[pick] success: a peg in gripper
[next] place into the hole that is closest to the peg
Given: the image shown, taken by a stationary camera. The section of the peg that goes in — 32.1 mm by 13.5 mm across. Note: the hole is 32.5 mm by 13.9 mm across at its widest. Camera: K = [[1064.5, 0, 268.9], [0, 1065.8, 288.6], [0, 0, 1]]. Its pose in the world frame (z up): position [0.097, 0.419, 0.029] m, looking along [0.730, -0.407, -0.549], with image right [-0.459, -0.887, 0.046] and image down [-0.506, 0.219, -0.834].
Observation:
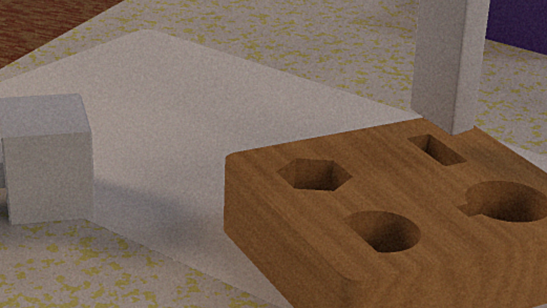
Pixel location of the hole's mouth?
[436, 149]
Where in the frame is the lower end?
[440, 119]
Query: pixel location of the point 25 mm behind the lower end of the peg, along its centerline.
[446, 70]
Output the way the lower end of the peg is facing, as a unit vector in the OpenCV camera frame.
[0.00, 0.79, 0.62]
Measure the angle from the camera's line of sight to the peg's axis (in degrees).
61
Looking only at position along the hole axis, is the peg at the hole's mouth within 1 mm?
no
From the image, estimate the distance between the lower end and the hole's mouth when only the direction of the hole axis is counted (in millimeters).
16
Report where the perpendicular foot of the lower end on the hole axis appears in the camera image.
[441, 119]
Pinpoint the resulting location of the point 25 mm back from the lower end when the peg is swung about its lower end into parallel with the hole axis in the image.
[448, 68]
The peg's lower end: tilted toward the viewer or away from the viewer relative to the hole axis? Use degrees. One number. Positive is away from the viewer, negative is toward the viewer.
5
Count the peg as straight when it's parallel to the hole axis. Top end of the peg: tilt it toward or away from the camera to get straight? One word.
away
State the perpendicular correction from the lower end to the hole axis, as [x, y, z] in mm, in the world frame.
[-0.1, -0.1, 0.0]
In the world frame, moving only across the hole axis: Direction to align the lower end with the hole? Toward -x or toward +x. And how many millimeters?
0 mm
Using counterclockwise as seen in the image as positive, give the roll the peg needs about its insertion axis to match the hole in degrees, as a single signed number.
-5
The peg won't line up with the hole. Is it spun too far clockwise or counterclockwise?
It's spun 5° too far counterclockwise.
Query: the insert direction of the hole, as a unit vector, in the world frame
[0.00, 0.00, -1.00]
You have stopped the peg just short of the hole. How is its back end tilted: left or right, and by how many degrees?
Left, 2°
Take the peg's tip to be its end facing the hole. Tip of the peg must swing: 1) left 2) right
1
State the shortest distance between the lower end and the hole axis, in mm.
0
